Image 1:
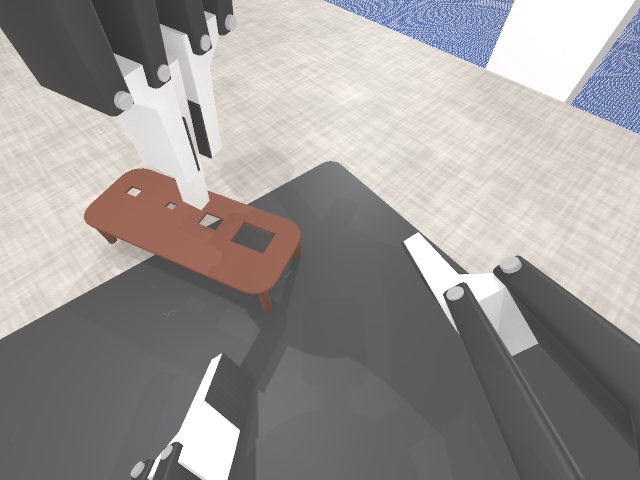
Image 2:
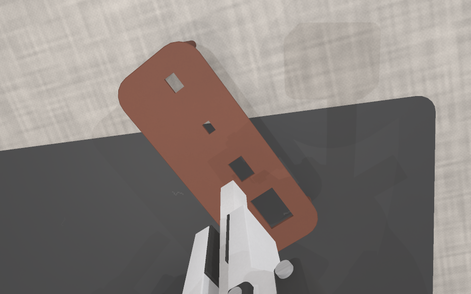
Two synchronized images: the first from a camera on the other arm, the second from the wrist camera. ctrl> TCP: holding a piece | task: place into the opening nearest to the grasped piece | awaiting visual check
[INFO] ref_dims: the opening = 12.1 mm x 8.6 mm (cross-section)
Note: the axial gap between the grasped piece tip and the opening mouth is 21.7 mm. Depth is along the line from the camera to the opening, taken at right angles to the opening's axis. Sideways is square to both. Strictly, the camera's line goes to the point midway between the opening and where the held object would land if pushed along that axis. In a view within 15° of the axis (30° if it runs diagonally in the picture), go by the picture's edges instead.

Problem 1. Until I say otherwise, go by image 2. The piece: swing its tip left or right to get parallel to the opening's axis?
Right
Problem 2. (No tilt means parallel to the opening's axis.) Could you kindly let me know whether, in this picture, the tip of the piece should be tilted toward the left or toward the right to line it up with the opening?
The tip should be tilted toward the right.
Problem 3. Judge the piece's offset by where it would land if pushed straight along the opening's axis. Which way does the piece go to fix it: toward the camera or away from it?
Toward the camera, 3.2 mm.
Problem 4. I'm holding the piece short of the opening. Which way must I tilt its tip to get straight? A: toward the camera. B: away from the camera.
B
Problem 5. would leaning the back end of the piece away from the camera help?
no
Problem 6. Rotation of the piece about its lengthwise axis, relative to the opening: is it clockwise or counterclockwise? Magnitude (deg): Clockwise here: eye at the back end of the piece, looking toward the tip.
0.9° clockwise
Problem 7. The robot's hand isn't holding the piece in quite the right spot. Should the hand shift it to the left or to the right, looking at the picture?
It should shift it to the right.
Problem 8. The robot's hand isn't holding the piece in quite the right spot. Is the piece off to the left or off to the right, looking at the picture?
It's off to the left.
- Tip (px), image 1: [196, 200]
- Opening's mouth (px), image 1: [210, 220]
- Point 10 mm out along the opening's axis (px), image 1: [205, 209]
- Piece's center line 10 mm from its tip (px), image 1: [192, 188]
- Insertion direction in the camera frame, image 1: [-0.01, 0.56, 0.83]
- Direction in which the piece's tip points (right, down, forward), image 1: [-0.16, 0.49, 0.86]
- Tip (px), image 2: [233, 191]
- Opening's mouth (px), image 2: [241, 169]
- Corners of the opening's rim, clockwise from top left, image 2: [227, 165], [241, 156], [254, 173], [241, 182]
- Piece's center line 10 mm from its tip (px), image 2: [234, 203]
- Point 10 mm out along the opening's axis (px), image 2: [240, 176]
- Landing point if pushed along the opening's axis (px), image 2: [236, 174]
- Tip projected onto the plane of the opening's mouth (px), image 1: [208, 226]
